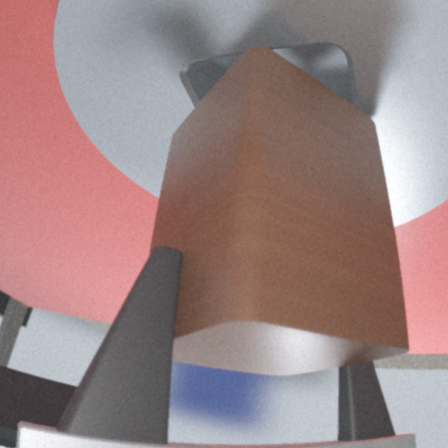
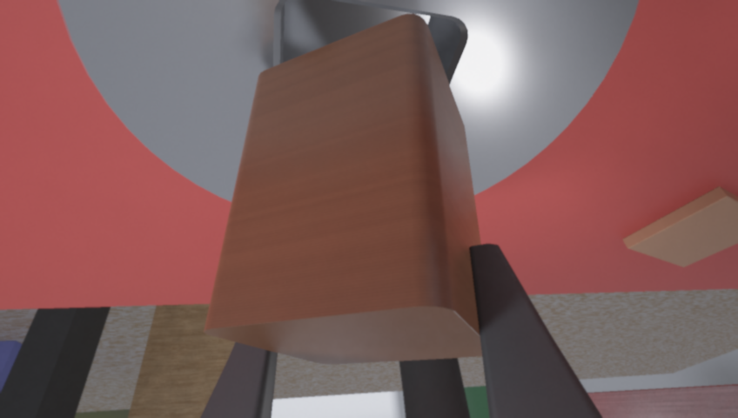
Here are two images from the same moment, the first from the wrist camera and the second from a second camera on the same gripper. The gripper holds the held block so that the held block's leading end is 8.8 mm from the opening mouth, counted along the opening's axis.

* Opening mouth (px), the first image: [277, 118]
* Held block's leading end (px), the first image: [271, 131]
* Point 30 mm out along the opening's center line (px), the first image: [261, 181]
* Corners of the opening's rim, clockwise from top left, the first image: [179, 67], [343, 46], [361, 166], [231, 170]
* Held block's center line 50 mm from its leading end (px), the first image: [269, 262]
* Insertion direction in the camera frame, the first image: [0.18, -0.85, 0.50]
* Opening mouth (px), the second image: [362, 91]
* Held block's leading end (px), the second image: [368, 107]
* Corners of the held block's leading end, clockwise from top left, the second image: [250, 75], [421, 6], [467, 135], [336, 169]
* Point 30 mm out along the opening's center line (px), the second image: [369, 151]
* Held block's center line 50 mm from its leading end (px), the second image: [366, 242]
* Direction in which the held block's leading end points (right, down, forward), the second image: [0.01, -0.87, 0.49]
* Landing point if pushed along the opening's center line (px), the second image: [366, 92]
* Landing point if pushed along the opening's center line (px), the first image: [275, 115]
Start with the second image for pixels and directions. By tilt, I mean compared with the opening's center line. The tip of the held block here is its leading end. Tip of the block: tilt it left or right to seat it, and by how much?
Left by 6°
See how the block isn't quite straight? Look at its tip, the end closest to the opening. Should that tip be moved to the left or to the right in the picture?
Left
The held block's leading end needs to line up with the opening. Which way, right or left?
Left
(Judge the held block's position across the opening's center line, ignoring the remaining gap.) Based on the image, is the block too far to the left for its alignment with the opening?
No
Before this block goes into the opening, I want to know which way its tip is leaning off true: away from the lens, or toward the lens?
Toward the lens
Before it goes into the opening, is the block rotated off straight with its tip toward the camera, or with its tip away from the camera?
It's rotated with its tip toward the camera.
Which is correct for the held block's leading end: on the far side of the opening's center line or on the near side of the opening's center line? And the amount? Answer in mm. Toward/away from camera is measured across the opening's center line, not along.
Far side, 0.4 mm
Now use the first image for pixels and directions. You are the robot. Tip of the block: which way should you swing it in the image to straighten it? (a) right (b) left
a
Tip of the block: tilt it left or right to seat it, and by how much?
Right by 10°
